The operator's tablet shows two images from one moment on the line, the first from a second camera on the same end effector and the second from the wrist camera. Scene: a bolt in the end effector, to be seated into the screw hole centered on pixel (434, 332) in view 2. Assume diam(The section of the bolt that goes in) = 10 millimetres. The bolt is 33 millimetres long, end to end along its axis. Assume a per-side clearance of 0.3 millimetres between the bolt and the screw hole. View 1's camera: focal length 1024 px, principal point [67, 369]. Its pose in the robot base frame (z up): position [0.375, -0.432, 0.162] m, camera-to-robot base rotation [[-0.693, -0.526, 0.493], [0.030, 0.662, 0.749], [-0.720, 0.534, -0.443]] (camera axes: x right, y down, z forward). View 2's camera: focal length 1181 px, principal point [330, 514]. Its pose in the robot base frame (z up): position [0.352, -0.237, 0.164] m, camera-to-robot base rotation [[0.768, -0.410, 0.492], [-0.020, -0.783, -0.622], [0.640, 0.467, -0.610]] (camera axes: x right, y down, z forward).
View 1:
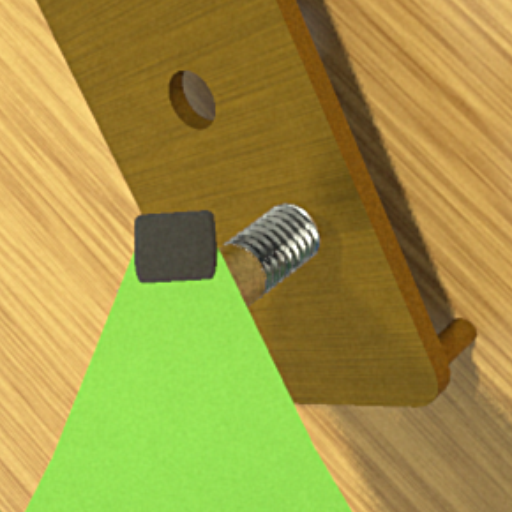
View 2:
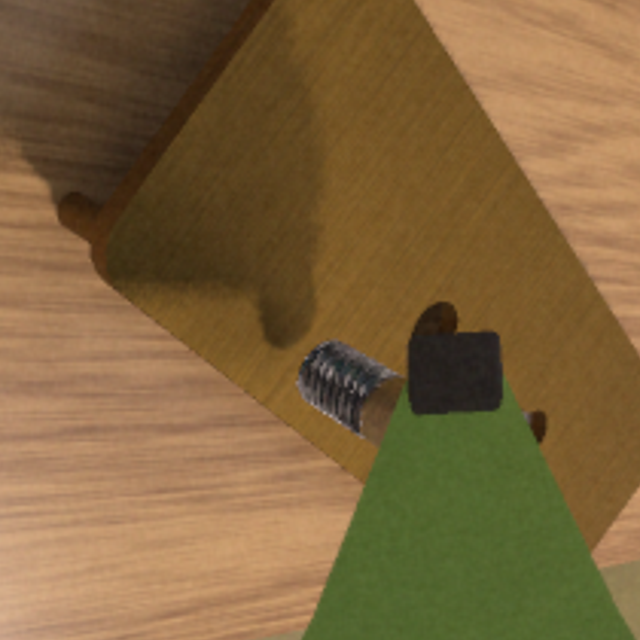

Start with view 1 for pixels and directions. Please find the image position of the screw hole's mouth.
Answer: [191, 100]

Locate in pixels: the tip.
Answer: [295, 230]

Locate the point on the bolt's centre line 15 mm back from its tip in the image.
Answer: [234, 277]

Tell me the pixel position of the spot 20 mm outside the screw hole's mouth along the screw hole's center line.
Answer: [108, 152]

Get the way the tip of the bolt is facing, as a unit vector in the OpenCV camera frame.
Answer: [0.72, -0.53, 0.44]

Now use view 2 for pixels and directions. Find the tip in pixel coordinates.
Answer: [322, 370]

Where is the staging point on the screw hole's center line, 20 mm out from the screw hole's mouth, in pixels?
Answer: [527, 382]

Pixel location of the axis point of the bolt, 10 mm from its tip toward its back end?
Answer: [369, 399]

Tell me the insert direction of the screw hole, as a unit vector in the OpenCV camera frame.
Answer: [-0.64, -0.47, 0.61]

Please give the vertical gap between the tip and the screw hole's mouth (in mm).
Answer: 6.6 mm

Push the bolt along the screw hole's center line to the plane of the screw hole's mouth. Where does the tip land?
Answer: [293, 352]

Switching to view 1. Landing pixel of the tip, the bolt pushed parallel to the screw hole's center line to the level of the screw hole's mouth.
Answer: [321, 210]

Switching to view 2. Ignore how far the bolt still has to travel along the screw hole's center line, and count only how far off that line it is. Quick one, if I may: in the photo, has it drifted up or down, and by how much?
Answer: Down, 13.1 mm

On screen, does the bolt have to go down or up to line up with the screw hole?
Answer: Up

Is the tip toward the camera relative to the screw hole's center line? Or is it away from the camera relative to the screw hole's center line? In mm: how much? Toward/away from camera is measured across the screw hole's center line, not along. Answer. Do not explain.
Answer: toward, 26.2 mm

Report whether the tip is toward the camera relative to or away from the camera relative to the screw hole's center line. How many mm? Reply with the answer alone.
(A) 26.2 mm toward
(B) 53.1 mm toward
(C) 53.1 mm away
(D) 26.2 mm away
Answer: A

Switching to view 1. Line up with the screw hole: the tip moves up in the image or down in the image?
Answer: up
